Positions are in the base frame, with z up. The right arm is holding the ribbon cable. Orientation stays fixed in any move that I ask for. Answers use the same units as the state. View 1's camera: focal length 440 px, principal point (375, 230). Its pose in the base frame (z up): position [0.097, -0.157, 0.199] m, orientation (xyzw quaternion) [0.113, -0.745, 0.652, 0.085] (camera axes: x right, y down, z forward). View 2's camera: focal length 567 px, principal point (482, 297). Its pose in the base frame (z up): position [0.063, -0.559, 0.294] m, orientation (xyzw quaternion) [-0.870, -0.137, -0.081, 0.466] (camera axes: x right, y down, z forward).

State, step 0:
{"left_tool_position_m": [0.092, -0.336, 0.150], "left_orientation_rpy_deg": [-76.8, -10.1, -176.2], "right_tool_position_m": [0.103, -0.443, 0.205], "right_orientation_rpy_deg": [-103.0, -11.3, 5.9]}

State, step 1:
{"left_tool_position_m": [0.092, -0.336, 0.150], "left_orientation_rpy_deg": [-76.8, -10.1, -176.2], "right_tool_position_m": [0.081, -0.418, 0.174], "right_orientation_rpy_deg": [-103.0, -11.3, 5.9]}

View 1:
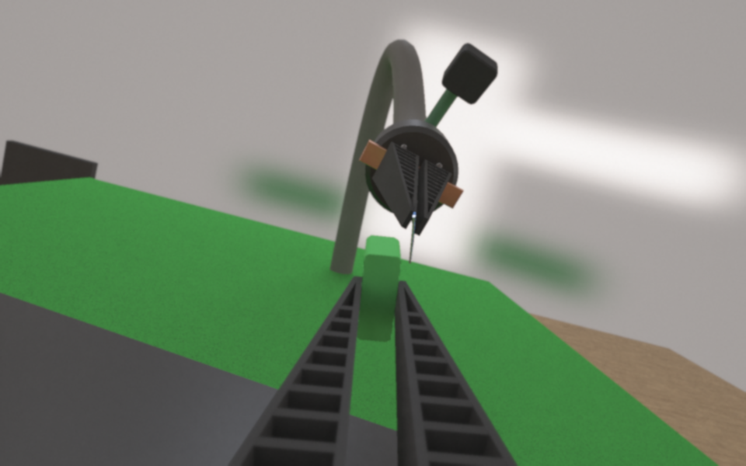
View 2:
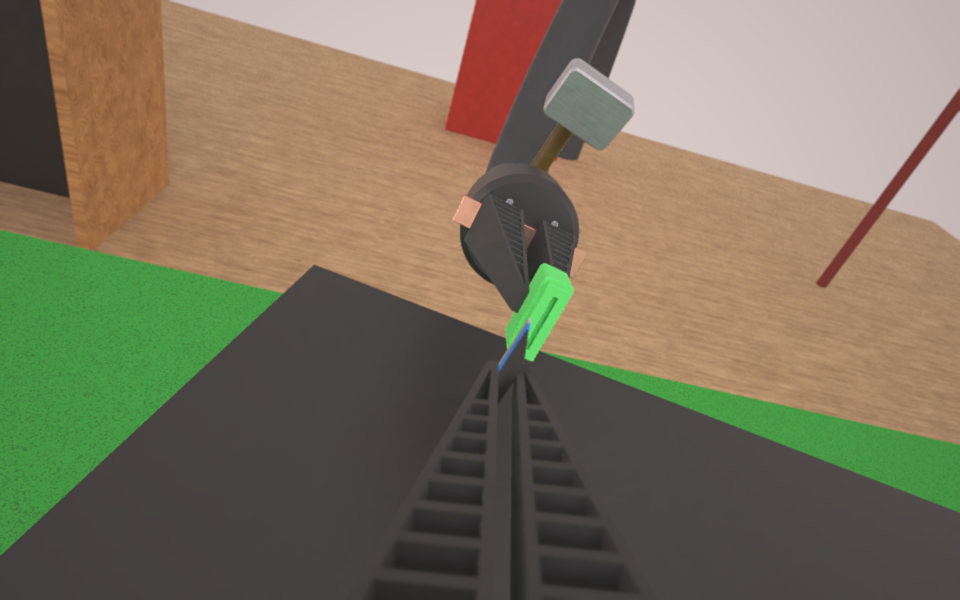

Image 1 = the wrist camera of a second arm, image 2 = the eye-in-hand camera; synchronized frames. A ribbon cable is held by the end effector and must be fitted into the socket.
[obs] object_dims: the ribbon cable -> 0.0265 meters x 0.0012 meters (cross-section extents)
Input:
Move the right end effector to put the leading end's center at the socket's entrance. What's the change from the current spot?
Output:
[0.013, 0.039, -0.013]
